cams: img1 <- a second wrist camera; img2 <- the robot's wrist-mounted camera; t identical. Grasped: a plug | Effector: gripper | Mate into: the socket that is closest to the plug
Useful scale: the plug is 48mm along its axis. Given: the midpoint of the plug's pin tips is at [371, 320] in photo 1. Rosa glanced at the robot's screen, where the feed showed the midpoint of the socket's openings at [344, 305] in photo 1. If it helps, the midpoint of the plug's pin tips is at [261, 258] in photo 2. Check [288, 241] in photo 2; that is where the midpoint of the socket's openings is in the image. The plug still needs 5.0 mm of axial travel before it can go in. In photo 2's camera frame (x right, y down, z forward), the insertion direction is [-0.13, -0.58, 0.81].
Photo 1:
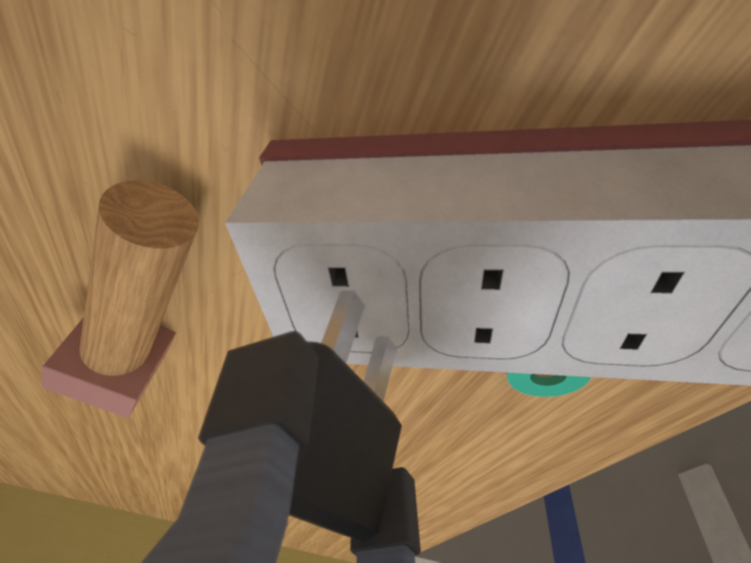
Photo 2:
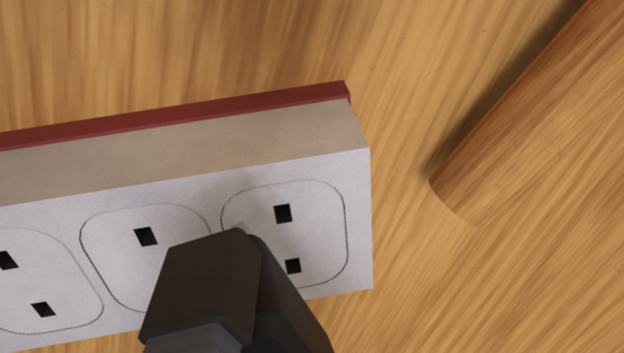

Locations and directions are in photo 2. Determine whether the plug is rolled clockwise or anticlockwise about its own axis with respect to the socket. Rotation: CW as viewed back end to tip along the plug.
Anticlockwise
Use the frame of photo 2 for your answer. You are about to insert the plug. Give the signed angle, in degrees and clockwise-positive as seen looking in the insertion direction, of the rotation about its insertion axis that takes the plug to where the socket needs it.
+17°
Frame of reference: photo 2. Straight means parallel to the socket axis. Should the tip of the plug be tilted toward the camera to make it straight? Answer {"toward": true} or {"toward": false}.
{"toward": true}
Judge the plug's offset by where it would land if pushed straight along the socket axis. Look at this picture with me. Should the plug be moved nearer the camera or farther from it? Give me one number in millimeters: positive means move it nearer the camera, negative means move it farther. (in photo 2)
+0.7 mm
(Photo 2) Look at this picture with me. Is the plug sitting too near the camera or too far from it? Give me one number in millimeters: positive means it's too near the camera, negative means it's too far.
-0.7 mm
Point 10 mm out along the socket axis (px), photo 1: [338, 333]
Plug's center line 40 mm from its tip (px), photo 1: [322, 479]
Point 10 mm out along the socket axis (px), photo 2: [291, 266]
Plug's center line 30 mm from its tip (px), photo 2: [282, 335]
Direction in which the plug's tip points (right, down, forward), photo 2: [-0.27, -0.40, 0.88]
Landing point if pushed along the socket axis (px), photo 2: [260, 245]
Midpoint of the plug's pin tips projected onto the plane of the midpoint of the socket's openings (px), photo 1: [373, 306]
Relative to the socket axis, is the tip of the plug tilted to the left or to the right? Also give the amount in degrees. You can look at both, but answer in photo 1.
Right, 6 degrees
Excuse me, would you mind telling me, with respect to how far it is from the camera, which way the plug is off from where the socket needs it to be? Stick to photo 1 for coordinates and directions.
Too near the camera
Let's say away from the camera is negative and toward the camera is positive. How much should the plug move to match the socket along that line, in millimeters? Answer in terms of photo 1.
-1.9 mm
